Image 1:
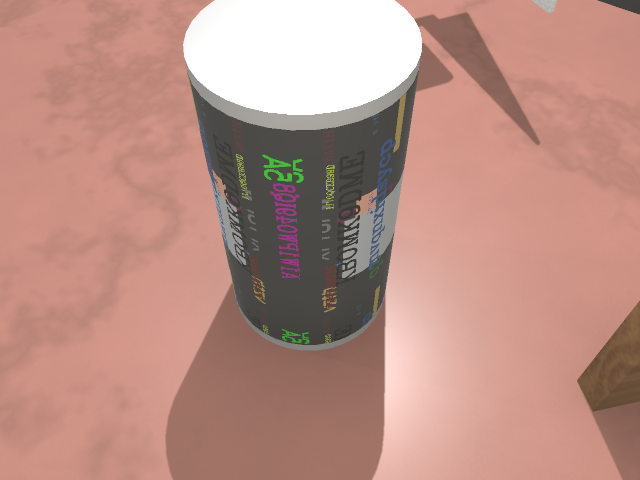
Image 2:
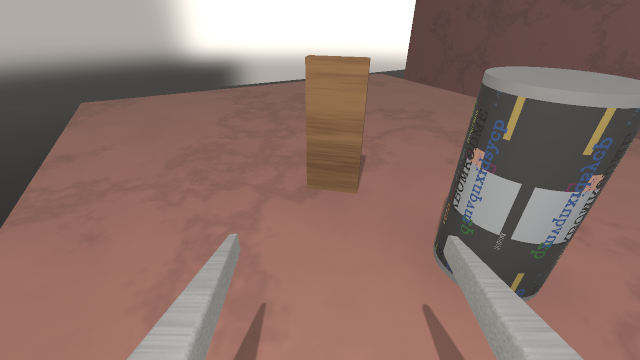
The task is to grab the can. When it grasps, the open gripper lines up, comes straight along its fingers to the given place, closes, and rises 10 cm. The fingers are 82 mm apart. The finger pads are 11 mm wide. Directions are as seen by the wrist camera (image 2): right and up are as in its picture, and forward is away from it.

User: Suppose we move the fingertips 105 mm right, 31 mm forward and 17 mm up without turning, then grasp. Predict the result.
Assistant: It slips out as the fingers close.

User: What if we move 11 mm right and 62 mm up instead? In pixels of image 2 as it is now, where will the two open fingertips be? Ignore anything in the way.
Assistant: [268, 85] and [474, 87]

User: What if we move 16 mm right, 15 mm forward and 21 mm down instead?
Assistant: [284, 280] and [466, 281]

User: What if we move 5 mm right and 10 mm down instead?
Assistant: [252, 267] and [458, 269]
